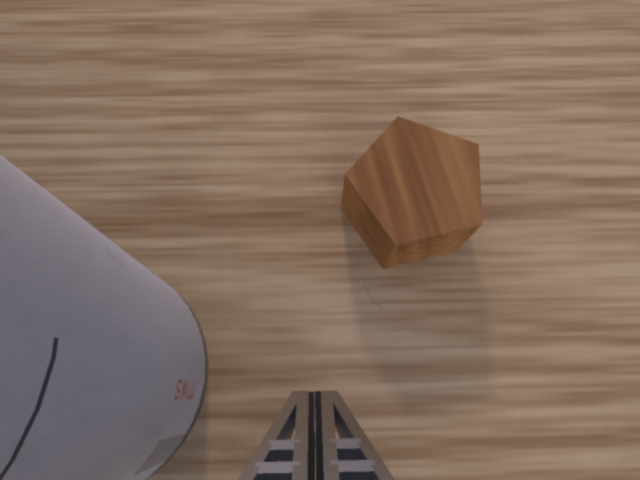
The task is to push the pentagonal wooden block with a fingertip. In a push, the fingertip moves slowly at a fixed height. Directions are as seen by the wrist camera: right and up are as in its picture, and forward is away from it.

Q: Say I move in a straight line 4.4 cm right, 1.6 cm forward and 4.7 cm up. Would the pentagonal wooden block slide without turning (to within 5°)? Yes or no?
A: No

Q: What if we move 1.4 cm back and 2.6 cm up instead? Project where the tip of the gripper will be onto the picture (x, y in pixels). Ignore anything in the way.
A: (314, 309)

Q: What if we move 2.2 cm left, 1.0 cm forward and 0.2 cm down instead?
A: (240, 392)

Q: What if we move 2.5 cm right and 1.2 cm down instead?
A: (406, 442)
